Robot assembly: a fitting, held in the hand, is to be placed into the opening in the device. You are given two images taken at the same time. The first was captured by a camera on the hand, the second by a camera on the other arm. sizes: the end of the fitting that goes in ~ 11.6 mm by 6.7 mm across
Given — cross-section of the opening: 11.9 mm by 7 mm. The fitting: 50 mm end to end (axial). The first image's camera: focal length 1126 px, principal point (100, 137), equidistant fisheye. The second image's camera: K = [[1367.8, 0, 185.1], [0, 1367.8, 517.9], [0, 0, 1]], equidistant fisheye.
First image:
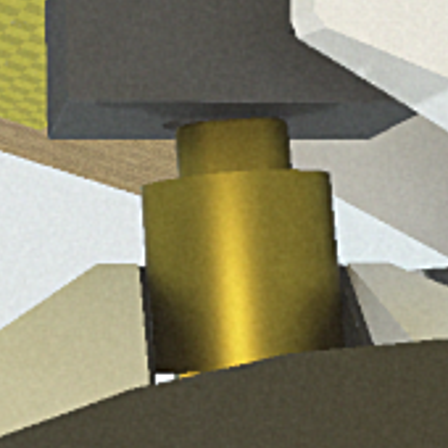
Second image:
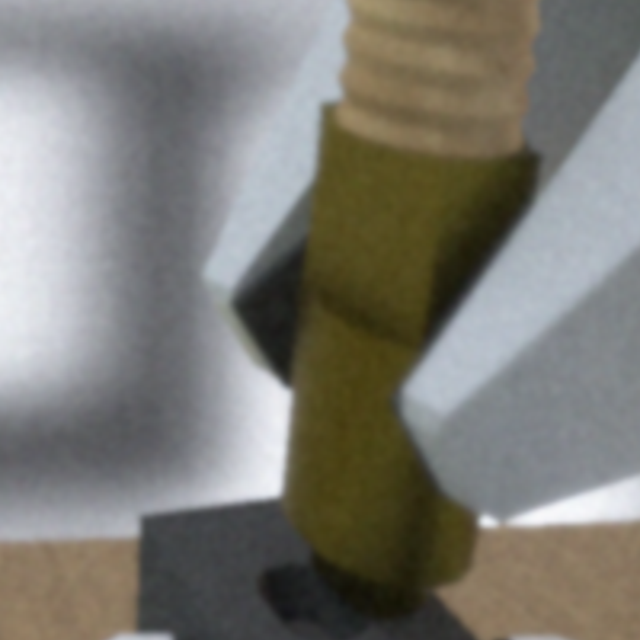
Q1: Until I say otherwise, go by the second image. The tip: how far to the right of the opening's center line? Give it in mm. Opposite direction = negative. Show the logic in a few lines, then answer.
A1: Tip at (366, 582), opening at (310, 602)
Gap along the axis ≈ 1.0 mm
Pushed straight in, it lands at (364, 593)
Its miss has a component of 52.4 px right
Scale that way ≈ 12.43 px/mm
Offset = 52.4 / 12.43 = 4.2 mm
So: 4.2

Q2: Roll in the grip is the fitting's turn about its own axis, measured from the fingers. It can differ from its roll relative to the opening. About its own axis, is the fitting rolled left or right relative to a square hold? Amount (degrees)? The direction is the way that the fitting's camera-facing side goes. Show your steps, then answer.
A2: Across its tip, its midline runs from (333, 591) to (398, 573)
Square in the fingers, that would run from (333, 592) to (397, 573)
So it's rolled about 1° left
So: 1° left

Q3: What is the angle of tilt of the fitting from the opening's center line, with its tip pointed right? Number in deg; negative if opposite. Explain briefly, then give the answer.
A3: Tip at (366, 582)
30 mm back along its center line: (415, 229)
If it were straight, that would be at (408, 224)
The difference has a component of 7.5 px right
At about 14.14 px/mm, that's 7.5 / 14.14 = 0.5 mm
Its rear end leans asin(0.5 / 30) = 1° that way, so its tip points left
So: -1

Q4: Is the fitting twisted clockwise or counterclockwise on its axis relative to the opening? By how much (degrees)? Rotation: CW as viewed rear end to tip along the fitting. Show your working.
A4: Across its tip, its midline runs from (333, 591) to (398, 573)
Matched to the opening, that would run from (330, 588) to (400, 576)
So it's rolled about 8° counterclockwise
So: 8° counterclockwise

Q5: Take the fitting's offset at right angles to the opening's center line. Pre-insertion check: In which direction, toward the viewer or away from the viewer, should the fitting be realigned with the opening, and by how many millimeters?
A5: Toward the viewer, 2.3 mm

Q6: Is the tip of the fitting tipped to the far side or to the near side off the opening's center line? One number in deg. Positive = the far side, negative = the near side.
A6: 2
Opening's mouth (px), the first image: (218, 124)
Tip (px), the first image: (231, 125)
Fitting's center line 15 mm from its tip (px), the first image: (243, 273)
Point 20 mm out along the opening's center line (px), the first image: (226, 314)
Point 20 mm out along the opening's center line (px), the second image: (334, 371)
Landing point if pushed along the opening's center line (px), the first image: (230, 115)
